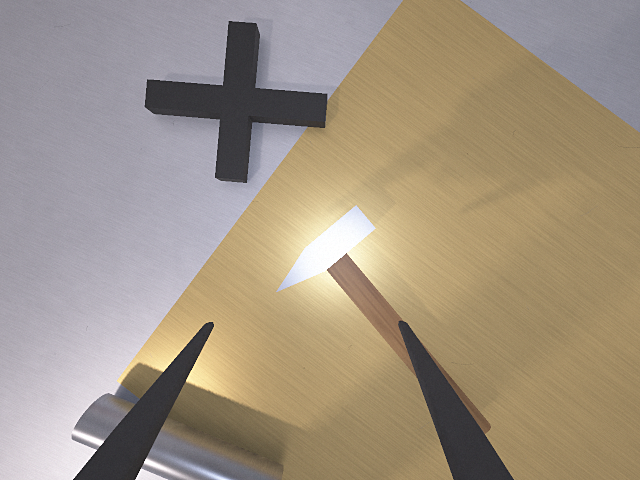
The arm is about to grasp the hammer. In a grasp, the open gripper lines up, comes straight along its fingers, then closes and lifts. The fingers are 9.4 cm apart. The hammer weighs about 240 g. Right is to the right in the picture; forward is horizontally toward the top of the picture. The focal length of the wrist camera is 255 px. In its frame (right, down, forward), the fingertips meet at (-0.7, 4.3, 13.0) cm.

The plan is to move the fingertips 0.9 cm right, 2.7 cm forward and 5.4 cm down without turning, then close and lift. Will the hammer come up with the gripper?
No.

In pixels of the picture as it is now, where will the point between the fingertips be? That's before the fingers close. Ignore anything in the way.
(322, 260)

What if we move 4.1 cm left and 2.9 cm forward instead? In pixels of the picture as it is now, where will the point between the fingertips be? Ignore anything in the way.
(225, 266)

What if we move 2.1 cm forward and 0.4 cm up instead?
(304, 284)
